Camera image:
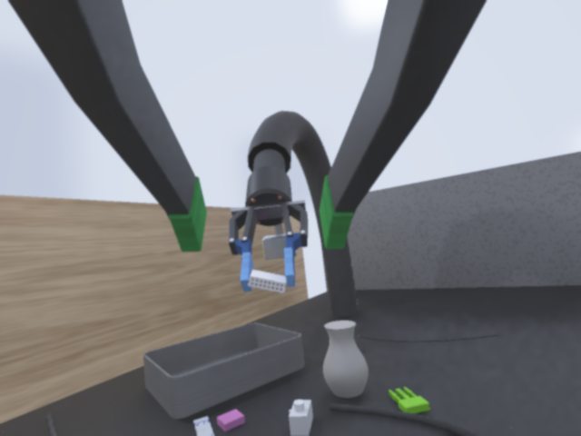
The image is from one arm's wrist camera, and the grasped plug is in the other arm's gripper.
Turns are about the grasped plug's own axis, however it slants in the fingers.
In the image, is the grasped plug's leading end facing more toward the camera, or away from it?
toward

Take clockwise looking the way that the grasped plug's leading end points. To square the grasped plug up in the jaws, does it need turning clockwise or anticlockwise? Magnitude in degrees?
18° clockwise
